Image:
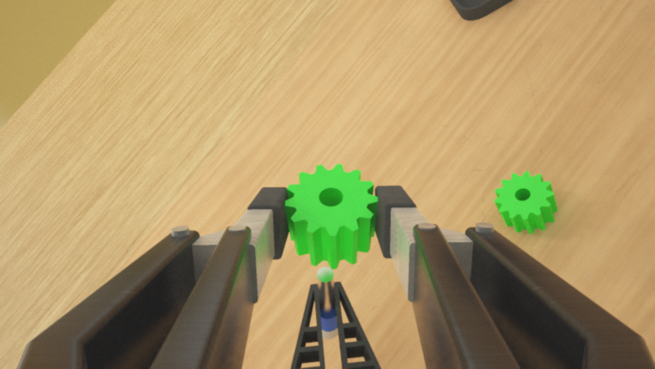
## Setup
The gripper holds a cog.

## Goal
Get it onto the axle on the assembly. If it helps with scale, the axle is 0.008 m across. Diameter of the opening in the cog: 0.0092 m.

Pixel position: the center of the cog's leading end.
(332, 232)
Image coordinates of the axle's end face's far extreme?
(325, 266)
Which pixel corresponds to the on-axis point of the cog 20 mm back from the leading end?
(331, 202)
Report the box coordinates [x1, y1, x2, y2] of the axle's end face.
[316, 266, 334, 282]
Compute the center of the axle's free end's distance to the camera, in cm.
19.7 cm
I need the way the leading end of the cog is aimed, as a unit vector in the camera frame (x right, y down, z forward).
[0.03, 0.65, 0.76]
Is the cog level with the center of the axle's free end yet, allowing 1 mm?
No
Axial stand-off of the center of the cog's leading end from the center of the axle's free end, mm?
29 mm
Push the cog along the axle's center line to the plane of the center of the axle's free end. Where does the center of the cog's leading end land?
(333, 267)
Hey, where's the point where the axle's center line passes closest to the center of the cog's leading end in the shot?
(323, 239)
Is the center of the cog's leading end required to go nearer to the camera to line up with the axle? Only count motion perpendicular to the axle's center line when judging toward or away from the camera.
Yes
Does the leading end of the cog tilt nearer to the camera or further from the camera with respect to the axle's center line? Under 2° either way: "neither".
neither
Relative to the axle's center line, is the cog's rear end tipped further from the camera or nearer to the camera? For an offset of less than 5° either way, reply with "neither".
neither
